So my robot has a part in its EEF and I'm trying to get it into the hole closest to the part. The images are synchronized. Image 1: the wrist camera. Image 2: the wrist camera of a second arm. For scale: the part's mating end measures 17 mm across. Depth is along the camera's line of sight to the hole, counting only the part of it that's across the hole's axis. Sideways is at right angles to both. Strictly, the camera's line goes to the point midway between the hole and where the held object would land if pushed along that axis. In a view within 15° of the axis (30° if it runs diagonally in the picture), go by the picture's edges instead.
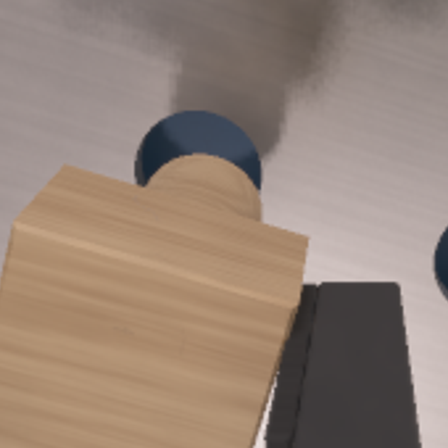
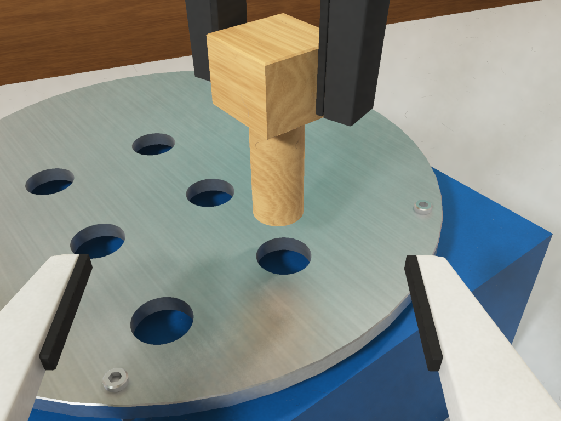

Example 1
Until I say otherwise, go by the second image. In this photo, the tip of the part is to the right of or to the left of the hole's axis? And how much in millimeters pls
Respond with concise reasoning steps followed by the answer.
Leading end at (278, 210), hole at (283, 255)
Gap along the axis ≈ 18.0 mm
Pushed straight in, it lands at (278, 250)
Its miss has a component of 5.1 px left
Scale that way ≈ 2.83 px/mm
Offset = 5.1 / 2.83 = 1.8 mm
Answer: left, 1.8 mm

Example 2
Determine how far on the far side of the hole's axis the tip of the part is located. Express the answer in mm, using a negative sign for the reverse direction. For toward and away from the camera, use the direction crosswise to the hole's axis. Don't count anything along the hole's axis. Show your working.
The second image: leading end at (278, 210), hole at (283, 255)
The first image: leading end at (202, 213), hole at (198, 173)
Let g be the gap along the axis, d the offset away from the second image's camera, and s the offset to the right in the second image
s ≈ -1.8 mm
In the second image it looks 15.0 mm out along the axis: 0.74 g + 0.67 d = 15.0
In the first image it looks 3.1 mm across the axis (right is positive): 0.9 d - 0.43 s = 3.1
Solving: g = 17.9 mm, d = 2.6 mm
Answer: +2.6
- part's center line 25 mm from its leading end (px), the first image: (176, 272)
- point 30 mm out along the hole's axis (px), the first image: (166, 232)
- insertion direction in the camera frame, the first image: [-0.01, -0.36, 0.93]
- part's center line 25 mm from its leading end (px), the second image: (277, 146)
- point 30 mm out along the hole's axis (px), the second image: (283, 185)
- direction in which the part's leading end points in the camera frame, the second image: [0.01, 0.79, 0.61]
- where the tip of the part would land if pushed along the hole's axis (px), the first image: (217, 179)
